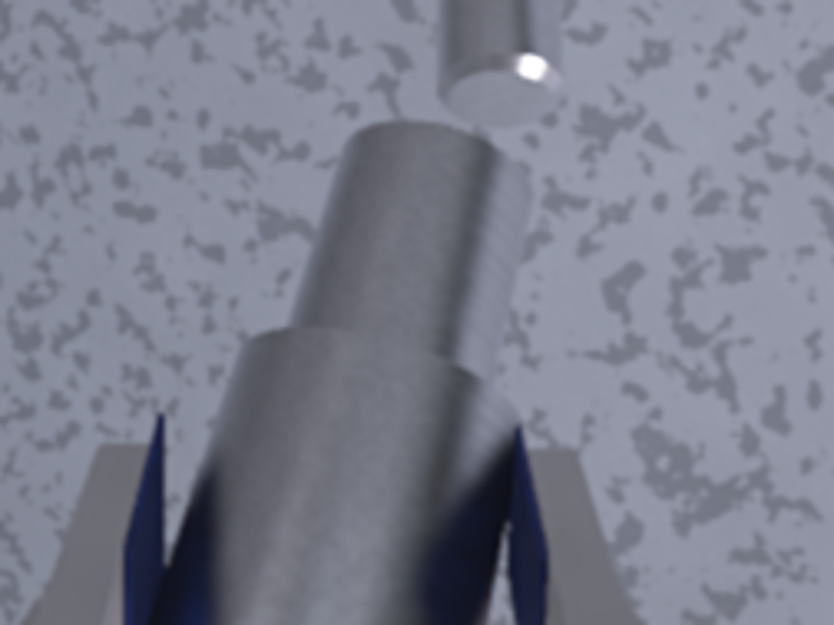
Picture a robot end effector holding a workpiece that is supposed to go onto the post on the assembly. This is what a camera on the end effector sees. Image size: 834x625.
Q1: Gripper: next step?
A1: Swing the workpiece's back end 12 degrees right, pivoting on its leading end. Move the workpiece 5.9 mm right and 1.5 mm away from the camera. Then slide it straight on.
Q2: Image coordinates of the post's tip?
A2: [500, 100]
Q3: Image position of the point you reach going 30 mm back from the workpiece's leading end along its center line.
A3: [351, 499]
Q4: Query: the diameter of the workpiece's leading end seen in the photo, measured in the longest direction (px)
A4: 198 px
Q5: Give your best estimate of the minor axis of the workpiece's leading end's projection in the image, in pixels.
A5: 100 px
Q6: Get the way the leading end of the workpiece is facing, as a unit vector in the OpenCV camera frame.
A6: [0.25, -0.74, 0.62]
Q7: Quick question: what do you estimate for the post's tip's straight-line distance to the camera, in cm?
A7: 14.2 cm
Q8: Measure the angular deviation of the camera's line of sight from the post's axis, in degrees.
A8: 57 degrees
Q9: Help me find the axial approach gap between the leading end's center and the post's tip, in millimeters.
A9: 9.2 mm
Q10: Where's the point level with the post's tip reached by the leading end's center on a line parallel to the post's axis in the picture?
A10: [438, 91]
